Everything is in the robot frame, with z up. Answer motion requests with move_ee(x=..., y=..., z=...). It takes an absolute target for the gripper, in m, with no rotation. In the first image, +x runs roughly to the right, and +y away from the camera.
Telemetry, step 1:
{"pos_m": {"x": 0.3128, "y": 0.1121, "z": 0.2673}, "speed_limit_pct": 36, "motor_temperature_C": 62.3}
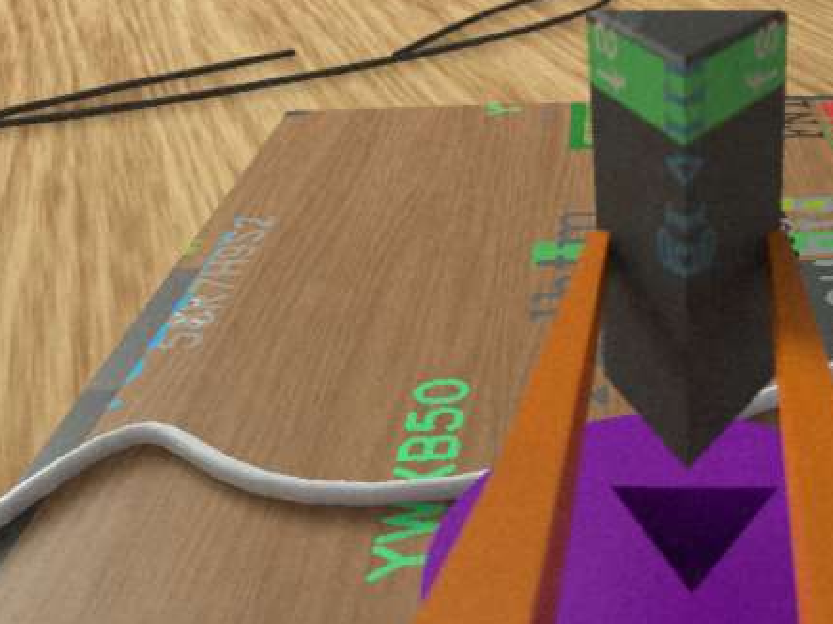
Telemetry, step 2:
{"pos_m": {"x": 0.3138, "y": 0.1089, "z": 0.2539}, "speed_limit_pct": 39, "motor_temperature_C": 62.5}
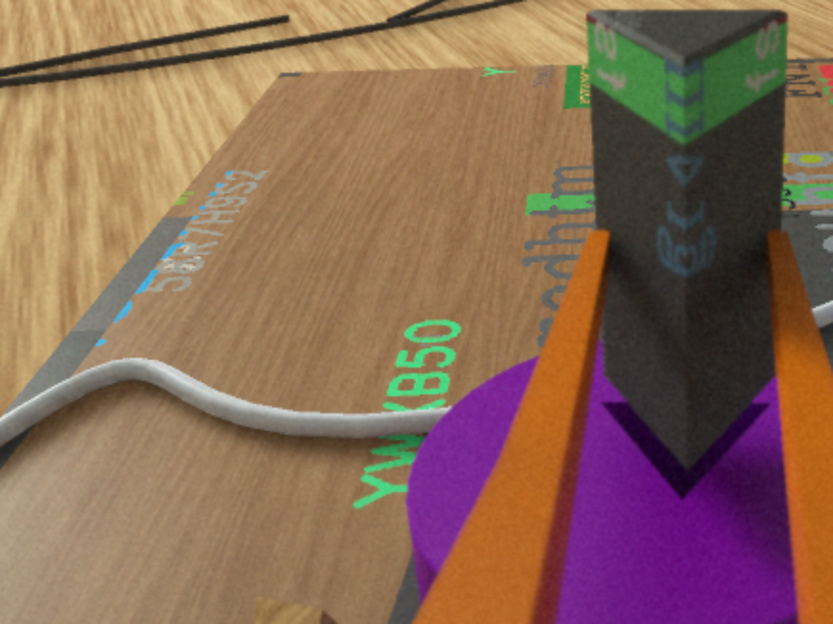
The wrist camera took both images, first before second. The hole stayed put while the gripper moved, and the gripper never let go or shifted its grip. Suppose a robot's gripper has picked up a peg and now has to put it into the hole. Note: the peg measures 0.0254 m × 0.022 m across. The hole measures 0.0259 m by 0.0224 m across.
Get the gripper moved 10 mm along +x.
move_ee(x=0.3238, y=0.1089, z=0.2539)
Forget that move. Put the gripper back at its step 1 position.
move_ee(x=0.3128, y=0.1121, z=0.2673)
